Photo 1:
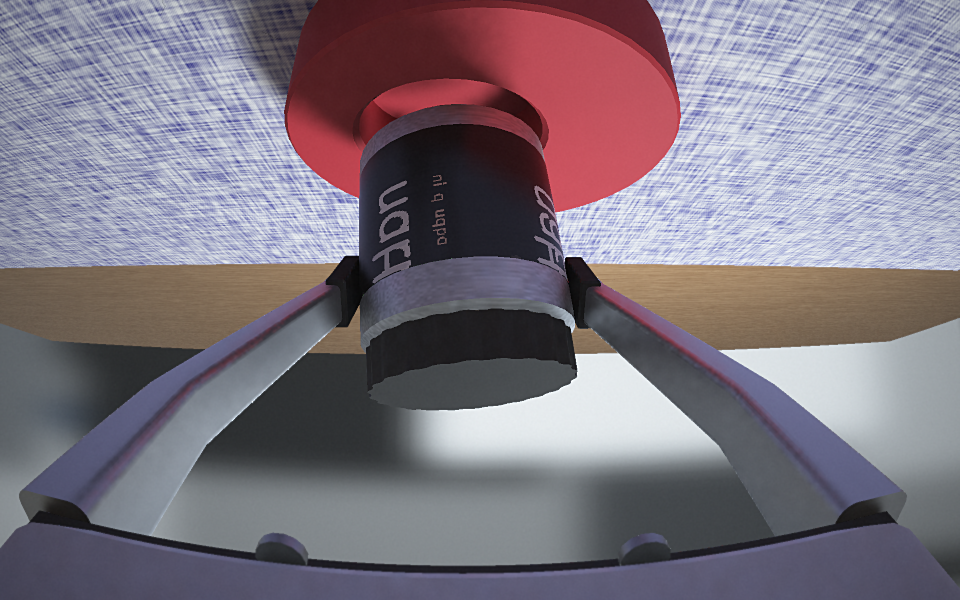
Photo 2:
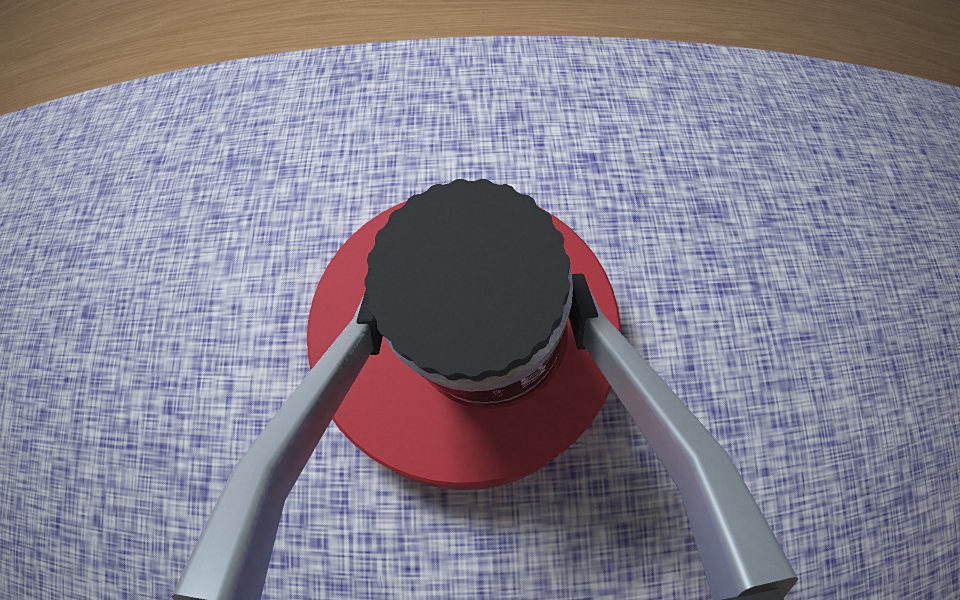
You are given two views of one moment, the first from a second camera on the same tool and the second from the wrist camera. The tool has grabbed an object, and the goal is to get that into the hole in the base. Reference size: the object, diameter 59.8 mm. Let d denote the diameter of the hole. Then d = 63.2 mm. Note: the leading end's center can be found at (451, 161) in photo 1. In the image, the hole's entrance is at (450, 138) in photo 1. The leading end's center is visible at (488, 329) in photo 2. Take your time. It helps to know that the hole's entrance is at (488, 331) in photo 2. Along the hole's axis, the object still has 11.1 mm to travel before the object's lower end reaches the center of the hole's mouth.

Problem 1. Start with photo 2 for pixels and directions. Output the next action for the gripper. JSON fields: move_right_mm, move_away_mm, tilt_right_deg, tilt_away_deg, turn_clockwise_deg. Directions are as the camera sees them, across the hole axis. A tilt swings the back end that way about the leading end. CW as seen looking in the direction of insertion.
{"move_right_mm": 0.4, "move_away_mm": 3.4, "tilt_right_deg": 5, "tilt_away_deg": 8, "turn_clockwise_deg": 0}
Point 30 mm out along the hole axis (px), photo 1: (448, 218)
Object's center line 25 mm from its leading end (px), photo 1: (457, 227)
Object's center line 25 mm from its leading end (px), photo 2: (482, 315)
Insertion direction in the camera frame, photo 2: [0.00, 0.41, 0.91]
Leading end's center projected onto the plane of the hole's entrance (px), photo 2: (487, 338)
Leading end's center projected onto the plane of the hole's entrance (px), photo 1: (452, 133)
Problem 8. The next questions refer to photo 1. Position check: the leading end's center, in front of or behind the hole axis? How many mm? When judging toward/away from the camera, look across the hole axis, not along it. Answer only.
3.4 mm in front
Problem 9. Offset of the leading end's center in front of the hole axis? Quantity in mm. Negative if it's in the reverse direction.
+3.4
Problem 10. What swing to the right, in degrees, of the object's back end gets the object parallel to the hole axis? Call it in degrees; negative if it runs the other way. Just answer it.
-5
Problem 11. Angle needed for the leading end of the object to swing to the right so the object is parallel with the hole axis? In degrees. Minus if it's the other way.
+5
